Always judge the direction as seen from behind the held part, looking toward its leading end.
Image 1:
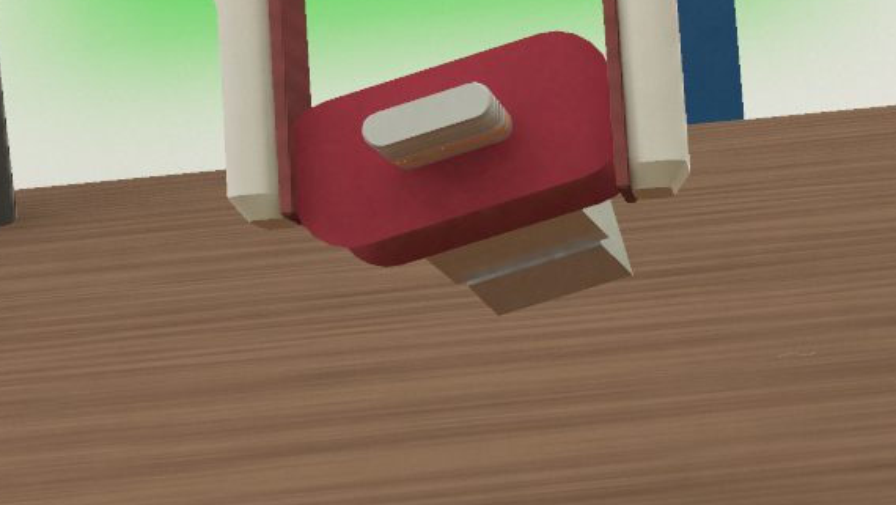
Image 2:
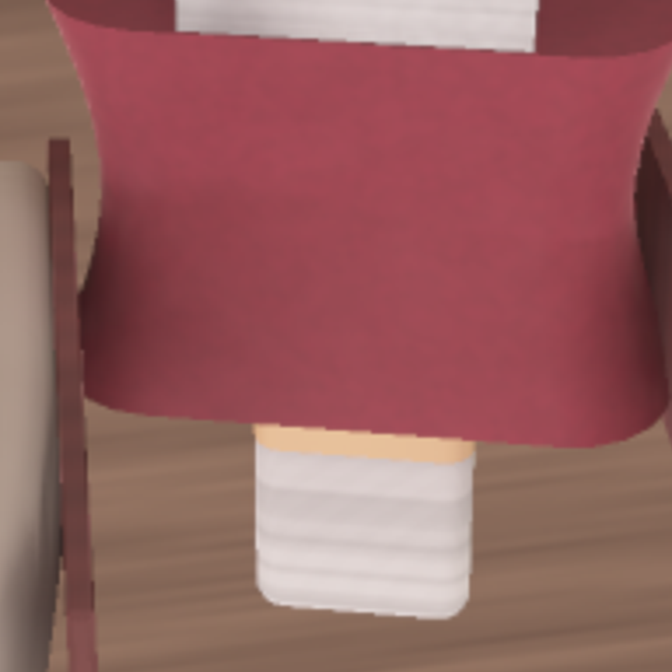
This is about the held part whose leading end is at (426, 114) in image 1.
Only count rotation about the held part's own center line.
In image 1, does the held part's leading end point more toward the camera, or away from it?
toward

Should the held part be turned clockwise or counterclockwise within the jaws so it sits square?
counterclockwise
